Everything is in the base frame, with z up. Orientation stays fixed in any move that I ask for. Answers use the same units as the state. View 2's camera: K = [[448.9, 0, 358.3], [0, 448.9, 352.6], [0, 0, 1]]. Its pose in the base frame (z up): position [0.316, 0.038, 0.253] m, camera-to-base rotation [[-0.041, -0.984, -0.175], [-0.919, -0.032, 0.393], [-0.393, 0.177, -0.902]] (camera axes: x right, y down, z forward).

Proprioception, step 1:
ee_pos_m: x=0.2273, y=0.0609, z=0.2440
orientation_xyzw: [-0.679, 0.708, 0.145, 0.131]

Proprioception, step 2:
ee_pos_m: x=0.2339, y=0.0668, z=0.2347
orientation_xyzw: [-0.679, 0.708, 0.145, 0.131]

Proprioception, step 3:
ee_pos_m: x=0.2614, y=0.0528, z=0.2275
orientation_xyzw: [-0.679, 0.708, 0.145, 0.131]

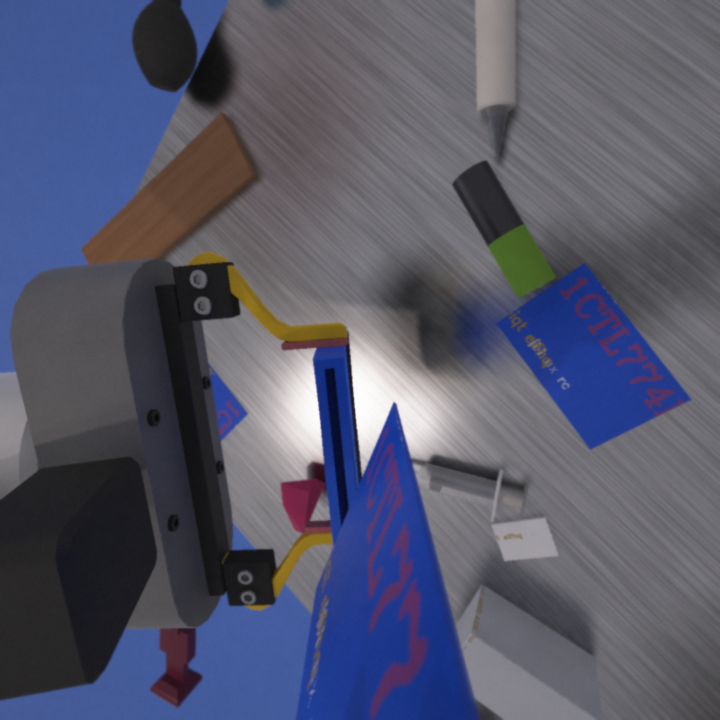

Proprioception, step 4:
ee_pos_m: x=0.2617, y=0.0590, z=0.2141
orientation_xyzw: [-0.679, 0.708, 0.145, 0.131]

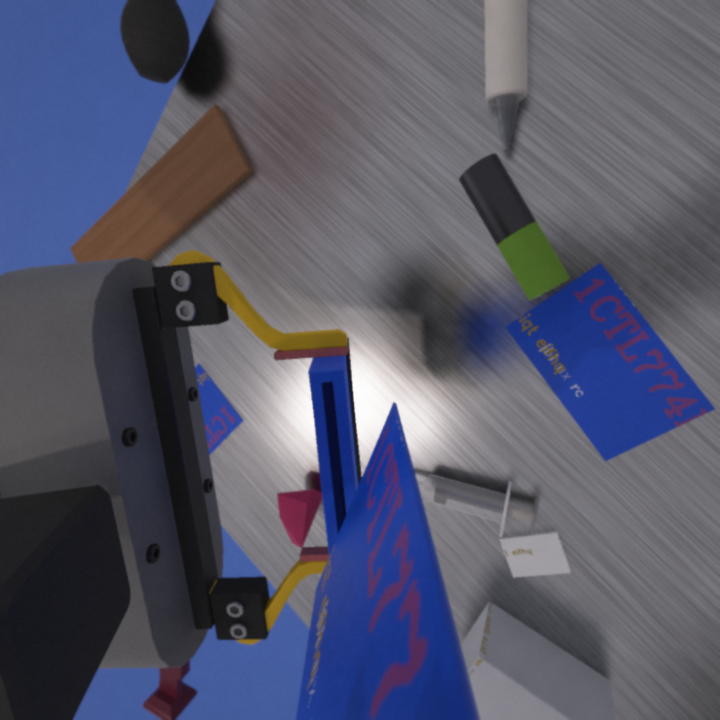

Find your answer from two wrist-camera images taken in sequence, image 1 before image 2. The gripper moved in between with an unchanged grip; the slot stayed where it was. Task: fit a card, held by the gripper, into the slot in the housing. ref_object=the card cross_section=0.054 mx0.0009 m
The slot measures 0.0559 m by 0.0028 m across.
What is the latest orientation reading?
[-0.679, 0.708, 0.145, 0.131]
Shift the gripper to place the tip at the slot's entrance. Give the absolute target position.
x=0.2636, y=0.0642, z=0.2128
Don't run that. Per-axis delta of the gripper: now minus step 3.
x=0.0003, y=0.0062, z=-0.0134
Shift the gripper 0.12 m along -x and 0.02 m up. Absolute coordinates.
x=0.1417, y=0.0590, z=0.2341
